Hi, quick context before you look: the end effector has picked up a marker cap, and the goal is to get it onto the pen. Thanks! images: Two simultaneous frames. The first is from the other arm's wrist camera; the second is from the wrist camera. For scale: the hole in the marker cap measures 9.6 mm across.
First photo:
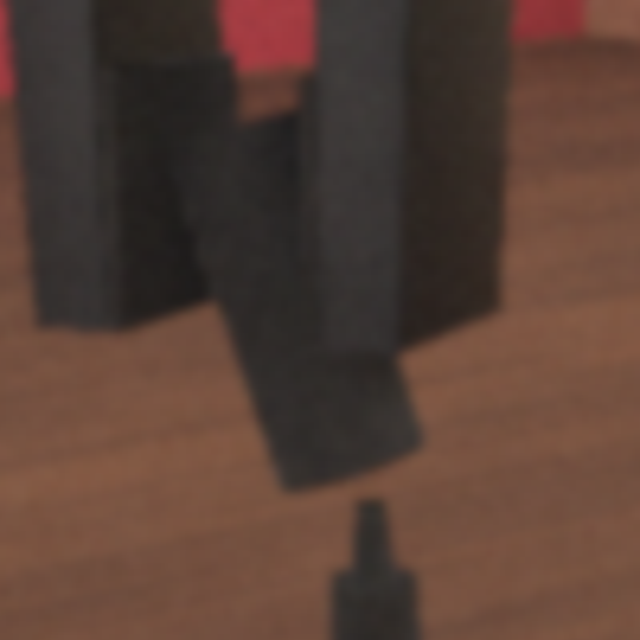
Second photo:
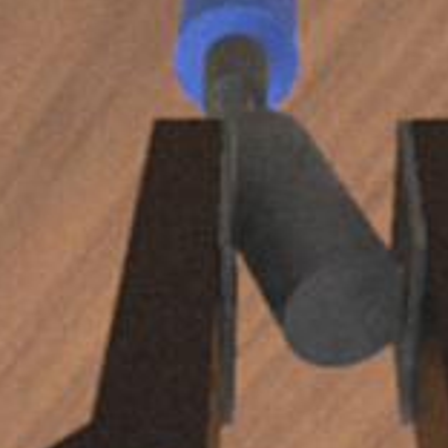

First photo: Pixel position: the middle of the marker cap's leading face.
(353,467)
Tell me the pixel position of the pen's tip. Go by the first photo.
(370,501)
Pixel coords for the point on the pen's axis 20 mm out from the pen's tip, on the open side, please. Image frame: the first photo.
(360,266)
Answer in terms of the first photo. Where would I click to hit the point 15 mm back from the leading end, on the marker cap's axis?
(297,298)
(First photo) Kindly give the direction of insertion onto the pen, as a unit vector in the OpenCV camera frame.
[0.02, 0.93, 0.37]
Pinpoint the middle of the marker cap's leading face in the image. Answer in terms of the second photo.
(256,160)
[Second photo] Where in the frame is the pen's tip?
(233,131)
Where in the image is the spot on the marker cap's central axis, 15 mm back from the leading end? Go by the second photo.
(298,230)
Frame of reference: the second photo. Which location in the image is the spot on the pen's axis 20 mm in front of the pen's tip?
(229,226)
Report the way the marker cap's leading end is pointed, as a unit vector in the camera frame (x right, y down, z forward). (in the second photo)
[-0.30, -0.52, 0.80]
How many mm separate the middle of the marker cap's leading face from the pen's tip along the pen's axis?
2.1 mm
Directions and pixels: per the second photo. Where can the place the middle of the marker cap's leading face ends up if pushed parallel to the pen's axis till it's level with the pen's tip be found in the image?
(256,151)
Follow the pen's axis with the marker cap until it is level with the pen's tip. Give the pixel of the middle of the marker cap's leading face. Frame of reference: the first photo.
(355,490)
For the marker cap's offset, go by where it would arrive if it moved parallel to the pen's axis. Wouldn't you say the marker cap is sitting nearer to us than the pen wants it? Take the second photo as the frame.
No
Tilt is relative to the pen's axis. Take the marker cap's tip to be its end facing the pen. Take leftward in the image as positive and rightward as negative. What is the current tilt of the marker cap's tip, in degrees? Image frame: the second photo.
18°
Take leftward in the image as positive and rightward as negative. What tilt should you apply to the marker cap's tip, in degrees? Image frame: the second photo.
-18°
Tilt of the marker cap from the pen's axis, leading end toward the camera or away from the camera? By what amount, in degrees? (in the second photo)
0°
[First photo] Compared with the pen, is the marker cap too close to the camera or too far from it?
Too far
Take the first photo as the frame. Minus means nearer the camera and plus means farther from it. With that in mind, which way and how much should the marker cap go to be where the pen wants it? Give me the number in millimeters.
-3.5 mm
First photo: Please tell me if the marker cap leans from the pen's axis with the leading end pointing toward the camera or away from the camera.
toward
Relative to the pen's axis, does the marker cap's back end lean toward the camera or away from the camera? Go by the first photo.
away
